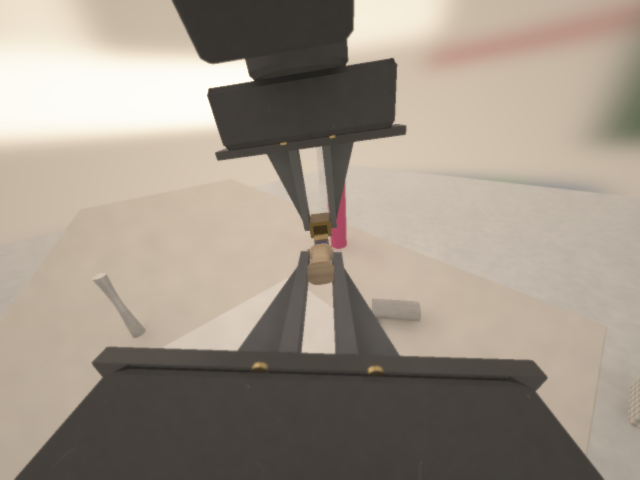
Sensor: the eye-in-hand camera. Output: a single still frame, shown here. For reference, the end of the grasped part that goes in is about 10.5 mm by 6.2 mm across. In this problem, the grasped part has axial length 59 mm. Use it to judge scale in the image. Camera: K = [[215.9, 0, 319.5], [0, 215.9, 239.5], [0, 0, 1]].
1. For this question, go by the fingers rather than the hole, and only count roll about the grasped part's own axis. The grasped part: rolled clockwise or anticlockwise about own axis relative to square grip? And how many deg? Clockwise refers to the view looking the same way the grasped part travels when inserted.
Anticlockwise, 11 degrees
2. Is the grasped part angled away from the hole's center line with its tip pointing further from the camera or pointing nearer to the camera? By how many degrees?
Further, 7 degrees
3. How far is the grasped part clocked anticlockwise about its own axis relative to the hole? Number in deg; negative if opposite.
+2
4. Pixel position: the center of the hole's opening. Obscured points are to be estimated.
[320, 229]
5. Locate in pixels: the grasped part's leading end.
[321, 238]
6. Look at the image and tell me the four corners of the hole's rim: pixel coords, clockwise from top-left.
[312, 226], [327, 224], [328, 233], [314, 234]
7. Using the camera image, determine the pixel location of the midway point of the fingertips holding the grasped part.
[321, 258]
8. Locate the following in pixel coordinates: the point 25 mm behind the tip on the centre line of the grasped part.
[321, 250]
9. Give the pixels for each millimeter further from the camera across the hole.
1.1
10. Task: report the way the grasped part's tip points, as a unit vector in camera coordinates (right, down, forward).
[0.02, -0.31, 0.95]
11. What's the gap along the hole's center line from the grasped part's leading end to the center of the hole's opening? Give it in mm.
16.1 mm
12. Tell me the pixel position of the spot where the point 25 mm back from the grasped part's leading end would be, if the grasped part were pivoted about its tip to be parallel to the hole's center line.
[321, 254]
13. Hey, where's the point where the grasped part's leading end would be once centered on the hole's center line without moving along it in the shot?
[320, 237]
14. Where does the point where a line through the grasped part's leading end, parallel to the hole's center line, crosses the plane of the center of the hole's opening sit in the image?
[322, 230]
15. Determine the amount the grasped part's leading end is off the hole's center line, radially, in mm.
1.6 mm
